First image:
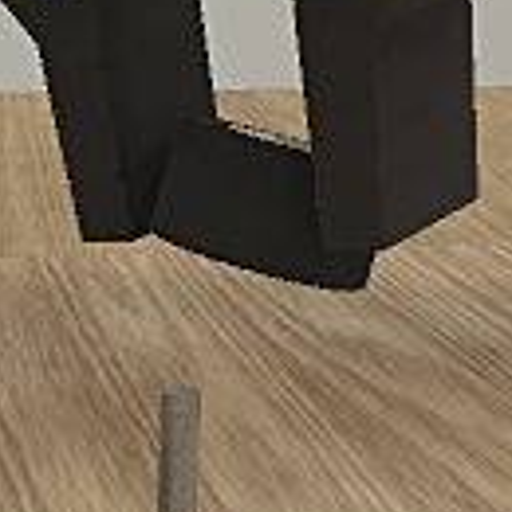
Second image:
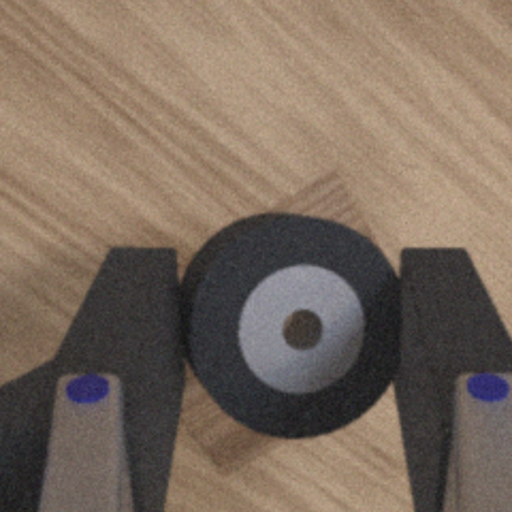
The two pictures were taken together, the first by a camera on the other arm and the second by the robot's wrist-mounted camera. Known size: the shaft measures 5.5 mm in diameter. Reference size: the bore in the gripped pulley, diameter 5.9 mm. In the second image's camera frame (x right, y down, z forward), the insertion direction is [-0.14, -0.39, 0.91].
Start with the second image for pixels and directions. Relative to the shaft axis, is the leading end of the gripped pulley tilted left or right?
Left

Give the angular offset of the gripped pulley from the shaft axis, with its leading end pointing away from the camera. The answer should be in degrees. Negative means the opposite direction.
+11

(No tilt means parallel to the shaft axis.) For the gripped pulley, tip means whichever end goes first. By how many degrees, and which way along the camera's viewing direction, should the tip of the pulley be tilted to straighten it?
11° toward the camera

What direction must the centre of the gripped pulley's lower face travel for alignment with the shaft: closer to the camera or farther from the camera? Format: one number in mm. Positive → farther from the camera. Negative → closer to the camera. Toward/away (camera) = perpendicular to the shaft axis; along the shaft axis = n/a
+24

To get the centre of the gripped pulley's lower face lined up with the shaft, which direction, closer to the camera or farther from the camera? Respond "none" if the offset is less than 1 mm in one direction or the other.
Farther
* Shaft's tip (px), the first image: [180, 390]
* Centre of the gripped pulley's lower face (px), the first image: [255, 260]
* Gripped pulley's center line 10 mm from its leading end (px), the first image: [276, 192]
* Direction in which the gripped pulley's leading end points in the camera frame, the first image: [-0.25, 0.92, 0.30]
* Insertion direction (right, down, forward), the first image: [0.01, 0.93, 0.37]
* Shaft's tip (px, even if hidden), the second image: [300, 405]
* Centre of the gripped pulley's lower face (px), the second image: [274, 312]
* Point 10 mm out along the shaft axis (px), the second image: [307, 432]
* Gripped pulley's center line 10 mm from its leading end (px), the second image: [290, 322]
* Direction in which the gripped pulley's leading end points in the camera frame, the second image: [-0.28, -0.16, 0.95]
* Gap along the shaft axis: 13 mm
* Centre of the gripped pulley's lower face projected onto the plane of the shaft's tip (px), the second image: [267, 284]
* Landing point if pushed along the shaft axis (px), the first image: [251, 351]

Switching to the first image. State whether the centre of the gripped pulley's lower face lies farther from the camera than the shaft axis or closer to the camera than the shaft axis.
Farther

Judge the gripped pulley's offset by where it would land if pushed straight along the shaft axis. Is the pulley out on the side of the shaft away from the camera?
Yes
